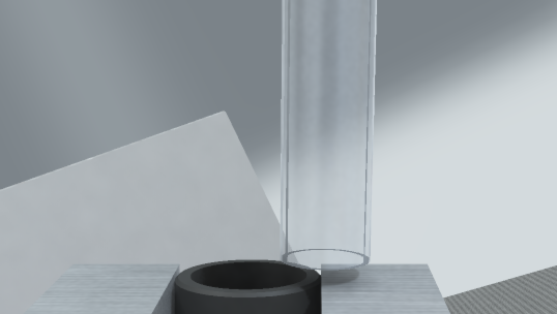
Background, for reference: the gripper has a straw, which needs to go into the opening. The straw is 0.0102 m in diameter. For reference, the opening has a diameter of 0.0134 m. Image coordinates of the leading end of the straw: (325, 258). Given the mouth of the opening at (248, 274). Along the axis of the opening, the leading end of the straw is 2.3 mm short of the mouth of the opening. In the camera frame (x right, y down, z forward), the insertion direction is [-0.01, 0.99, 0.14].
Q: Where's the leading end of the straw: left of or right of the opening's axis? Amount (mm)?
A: Right, 8.7 mm

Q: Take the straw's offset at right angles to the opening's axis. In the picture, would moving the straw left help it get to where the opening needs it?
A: Yes

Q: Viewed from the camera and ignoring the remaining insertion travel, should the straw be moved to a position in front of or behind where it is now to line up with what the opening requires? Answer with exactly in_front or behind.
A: behind

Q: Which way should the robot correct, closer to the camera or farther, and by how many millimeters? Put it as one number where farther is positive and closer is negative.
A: +1.9 mm

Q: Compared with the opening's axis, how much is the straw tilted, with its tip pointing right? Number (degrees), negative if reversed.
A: -1

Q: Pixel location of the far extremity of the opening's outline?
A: (251, 261)

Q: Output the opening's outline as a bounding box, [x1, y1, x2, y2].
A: [190, 261, 306, 289]

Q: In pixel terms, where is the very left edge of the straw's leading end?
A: (279, 258)

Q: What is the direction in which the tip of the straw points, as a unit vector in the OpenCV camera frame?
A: [-0.02, 0.99, 0.16]

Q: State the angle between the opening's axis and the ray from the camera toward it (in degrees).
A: 76°

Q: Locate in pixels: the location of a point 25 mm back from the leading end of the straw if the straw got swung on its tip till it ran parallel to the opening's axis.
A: (326, 34)

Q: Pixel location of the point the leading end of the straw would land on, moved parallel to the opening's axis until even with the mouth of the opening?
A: (324, 278)

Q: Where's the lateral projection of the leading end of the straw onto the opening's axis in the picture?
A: (248, 255)
